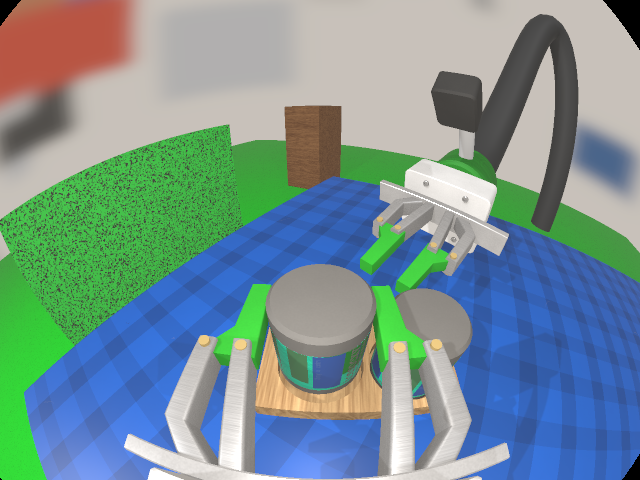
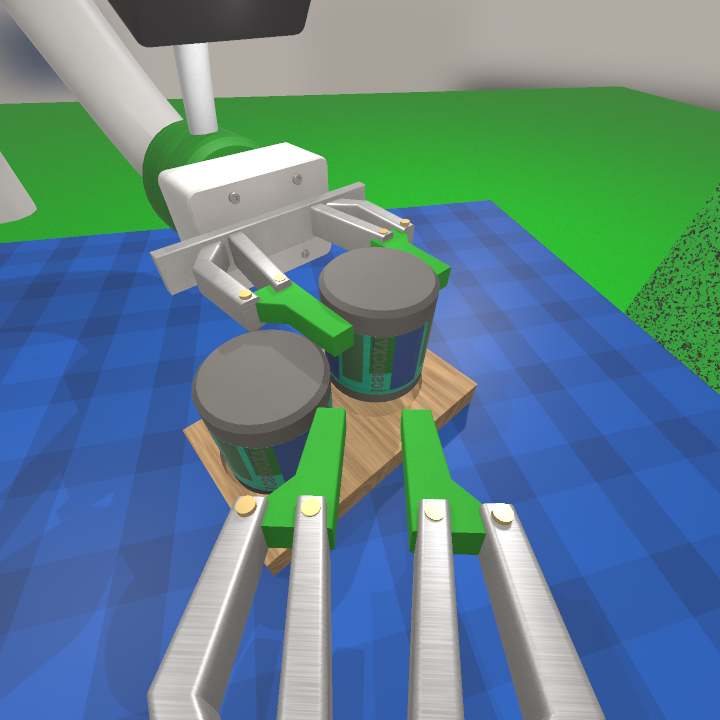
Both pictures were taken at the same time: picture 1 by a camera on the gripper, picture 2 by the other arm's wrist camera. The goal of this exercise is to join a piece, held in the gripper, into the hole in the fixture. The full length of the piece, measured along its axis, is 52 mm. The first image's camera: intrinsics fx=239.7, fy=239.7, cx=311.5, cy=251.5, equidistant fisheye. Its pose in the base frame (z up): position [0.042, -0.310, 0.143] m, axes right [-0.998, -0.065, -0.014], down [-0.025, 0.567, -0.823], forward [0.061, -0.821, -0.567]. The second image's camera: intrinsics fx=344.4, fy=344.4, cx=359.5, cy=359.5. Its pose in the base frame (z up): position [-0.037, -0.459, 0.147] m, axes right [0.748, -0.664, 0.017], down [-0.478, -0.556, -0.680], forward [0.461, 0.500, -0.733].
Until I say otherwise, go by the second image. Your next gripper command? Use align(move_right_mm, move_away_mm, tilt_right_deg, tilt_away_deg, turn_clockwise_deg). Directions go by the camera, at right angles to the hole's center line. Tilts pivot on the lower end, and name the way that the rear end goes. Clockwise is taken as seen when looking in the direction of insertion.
align(-0.7, -0.2, 0, 0, 0)
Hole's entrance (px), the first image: (320, 363)
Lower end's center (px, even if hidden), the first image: (319, 358)
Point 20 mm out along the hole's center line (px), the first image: (321, 345)
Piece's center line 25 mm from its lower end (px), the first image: (320, 333)
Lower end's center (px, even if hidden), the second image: (373, 366)
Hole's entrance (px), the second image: (371, 374)
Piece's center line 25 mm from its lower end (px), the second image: (376, 328)
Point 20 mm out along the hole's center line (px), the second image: (373, 346)
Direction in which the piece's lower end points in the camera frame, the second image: [-0.01, 0.68, 0.73]
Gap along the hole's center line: 5.8 mm
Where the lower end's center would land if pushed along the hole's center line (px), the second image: (373, 374)
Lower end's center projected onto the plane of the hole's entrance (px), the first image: (319, 363)
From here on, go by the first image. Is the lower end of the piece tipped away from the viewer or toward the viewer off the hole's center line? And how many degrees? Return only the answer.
0°
